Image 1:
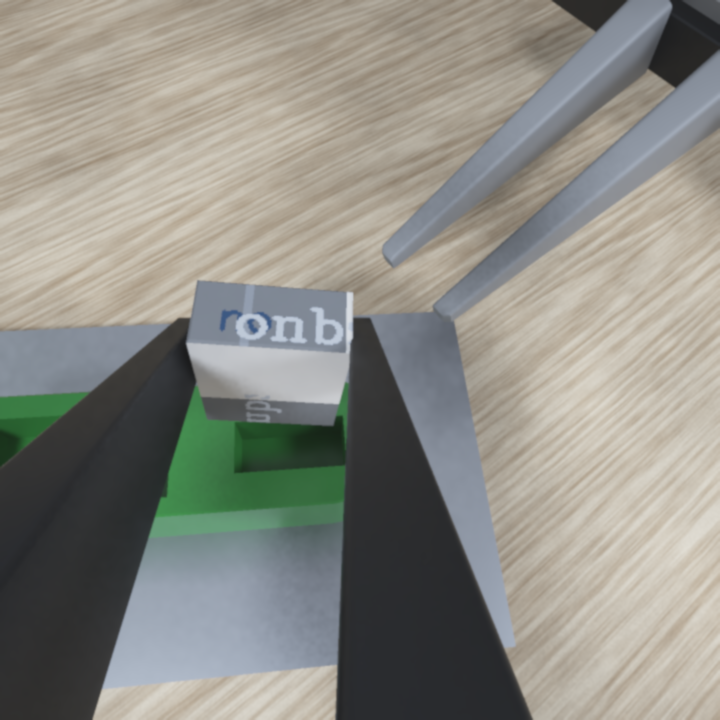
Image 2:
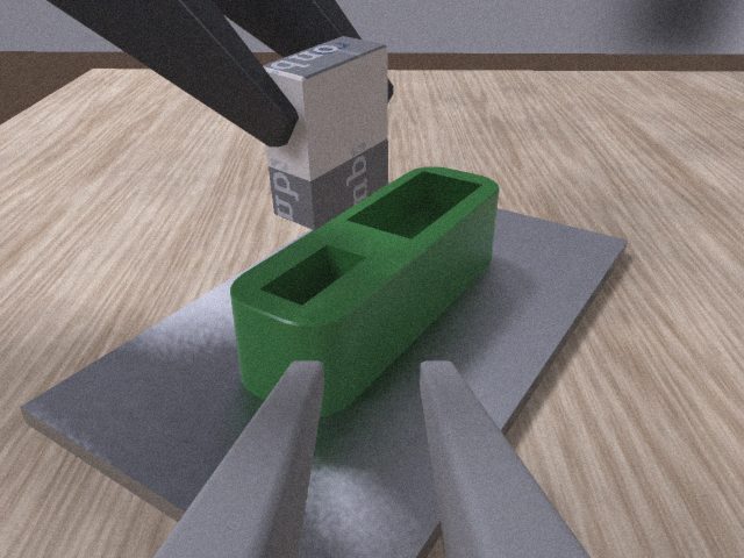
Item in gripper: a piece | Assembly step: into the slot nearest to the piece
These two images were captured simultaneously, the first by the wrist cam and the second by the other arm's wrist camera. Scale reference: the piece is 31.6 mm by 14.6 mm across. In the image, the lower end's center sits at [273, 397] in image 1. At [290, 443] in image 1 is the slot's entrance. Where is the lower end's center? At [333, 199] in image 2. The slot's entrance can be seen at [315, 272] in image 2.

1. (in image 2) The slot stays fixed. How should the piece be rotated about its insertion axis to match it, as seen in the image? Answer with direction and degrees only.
counterclockwise 5.0 degrees
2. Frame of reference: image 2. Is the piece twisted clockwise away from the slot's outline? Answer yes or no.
Yes
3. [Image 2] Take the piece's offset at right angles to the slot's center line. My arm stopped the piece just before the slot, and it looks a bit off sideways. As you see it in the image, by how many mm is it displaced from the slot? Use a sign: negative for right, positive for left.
-5.9 mm
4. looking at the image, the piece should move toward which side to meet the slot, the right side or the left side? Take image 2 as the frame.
the left side
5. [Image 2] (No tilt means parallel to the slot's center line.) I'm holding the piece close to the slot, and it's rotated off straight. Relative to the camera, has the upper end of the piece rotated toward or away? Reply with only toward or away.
toward
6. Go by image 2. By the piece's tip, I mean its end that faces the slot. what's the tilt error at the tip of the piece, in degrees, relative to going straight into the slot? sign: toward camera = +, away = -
-4.9°
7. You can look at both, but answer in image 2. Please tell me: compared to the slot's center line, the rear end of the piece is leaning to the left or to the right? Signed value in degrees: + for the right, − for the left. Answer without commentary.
-1.7
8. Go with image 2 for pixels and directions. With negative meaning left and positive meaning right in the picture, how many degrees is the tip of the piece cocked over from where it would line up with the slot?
1.7°
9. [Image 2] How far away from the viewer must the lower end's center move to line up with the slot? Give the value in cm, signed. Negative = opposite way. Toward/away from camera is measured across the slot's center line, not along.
+0.08
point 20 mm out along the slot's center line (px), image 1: [285, 420]
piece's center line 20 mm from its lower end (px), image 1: [273, 361]
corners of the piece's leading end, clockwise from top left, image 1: [216, 370], [332, 377], [330, 424], [209, 418]
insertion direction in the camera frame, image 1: [-0.06, 0.45, 0.89]
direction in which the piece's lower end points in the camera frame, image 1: [-0.14, 0.48, 0.87]
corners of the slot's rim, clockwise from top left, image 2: [259, 289], [326, 244], [367, 257], [302, 305]
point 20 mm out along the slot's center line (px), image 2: [312, 211]
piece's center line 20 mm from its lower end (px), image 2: [329, 131]
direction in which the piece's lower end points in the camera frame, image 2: [0.02, 0.81, 0.58]
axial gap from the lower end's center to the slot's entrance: 2.36 cm
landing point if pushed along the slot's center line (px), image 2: [335, 273]
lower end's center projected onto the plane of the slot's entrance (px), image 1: [279, 427]
